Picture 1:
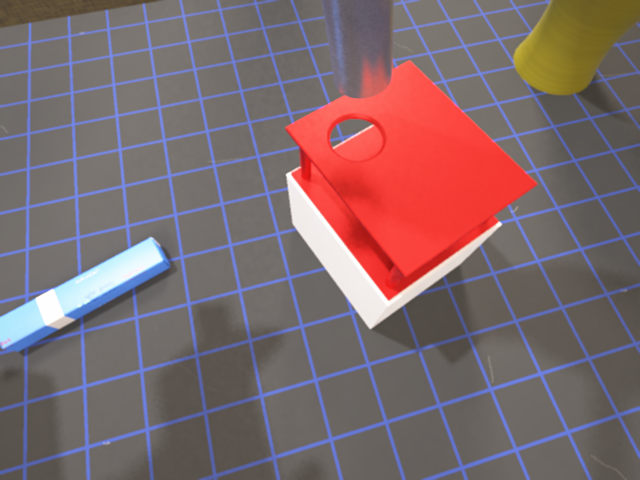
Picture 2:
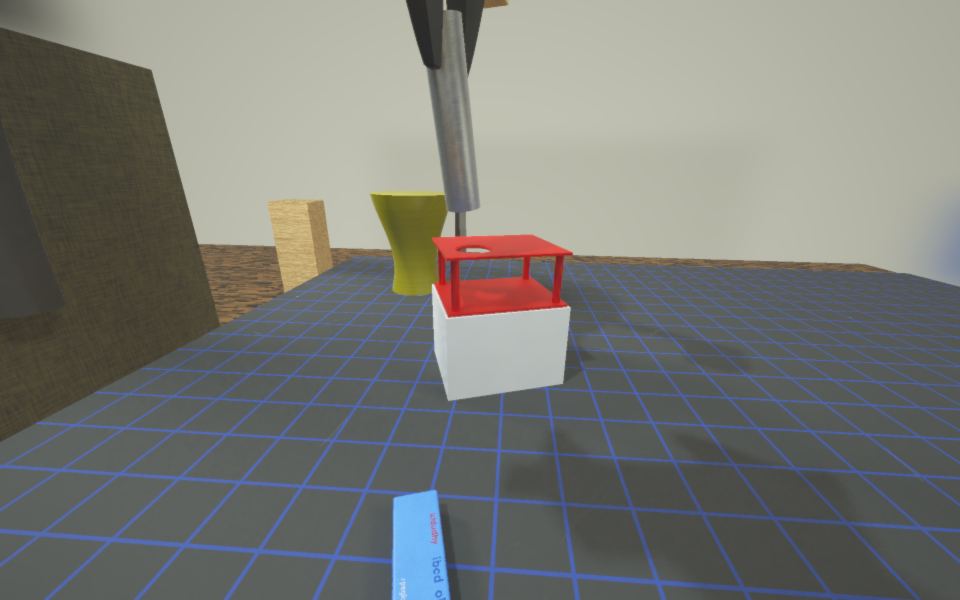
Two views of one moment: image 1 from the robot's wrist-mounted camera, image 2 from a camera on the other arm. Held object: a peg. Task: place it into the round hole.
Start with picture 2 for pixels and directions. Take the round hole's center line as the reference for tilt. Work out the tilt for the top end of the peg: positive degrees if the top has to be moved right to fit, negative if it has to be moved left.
+6°

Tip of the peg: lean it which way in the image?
Left

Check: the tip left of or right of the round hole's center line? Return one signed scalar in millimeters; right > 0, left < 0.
-5.8

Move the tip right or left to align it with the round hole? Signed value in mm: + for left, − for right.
-5.8

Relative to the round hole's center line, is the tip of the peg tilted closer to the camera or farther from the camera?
Farther

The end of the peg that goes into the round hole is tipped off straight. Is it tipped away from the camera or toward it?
away

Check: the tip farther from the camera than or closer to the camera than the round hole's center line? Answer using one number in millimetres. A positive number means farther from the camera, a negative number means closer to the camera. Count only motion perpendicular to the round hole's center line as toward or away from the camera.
2.6

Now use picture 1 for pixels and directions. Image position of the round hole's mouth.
(356, 136)

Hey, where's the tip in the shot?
(363, 77)

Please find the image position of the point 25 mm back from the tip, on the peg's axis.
(358, 6)

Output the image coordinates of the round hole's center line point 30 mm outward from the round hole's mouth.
(365, 76)

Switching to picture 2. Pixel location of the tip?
(463, 207)

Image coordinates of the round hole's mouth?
(473, 248)

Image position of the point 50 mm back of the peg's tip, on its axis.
(451, 111)

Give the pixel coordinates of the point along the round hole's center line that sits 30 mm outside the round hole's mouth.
(473, 196)

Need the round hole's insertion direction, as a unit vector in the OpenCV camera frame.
[-0.02, 0.94, 0.35]

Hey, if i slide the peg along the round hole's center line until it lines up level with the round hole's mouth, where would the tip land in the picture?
(464, 247)

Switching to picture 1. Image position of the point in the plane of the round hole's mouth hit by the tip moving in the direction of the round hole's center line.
(356, 123)

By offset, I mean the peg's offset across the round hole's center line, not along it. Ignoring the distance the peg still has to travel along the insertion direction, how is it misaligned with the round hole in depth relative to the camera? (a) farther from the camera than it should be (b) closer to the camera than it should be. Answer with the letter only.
a

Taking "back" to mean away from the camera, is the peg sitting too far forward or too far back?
too far back
